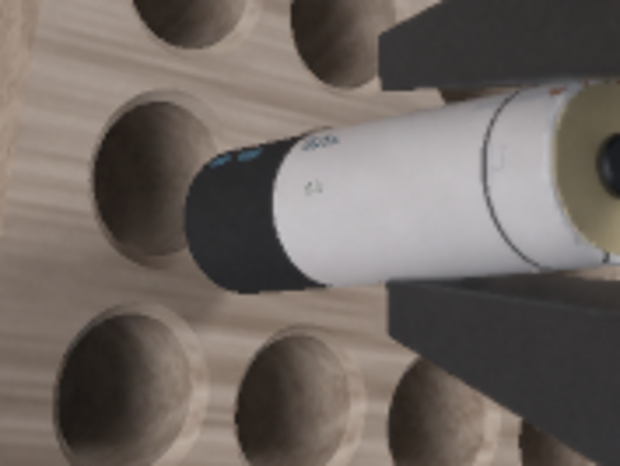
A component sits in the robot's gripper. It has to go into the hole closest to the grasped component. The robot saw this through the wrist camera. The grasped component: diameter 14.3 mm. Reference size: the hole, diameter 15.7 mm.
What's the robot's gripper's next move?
Swing the component's rear end 7° down in the image and 3° away from the camera, pivoting on its leading end. Shift the component 4 mm up in the image and 5 mm toward the camera. Then guide it straight in.
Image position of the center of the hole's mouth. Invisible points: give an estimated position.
(166, 178)
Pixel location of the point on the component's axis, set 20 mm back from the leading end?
(366, 203)
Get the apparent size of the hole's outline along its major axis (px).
155 px
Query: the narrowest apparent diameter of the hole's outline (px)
128 px
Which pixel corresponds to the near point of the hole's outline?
(99, 175)
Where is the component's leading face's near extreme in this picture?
(181, 219)
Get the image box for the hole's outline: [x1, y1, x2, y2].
[99, 101, 228, 256]
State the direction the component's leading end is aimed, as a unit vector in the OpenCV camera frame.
[-0.59, 0.20, 0.78]
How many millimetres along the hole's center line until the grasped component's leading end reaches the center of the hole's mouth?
7 mm
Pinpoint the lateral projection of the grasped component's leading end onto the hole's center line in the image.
(204, 179)
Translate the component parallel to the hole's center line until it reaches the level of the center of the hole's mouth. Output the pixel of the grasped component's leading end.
(203, 219)
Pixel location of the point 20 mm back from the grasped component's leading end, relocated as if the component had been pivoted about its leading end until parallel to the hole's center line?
(374, 229)
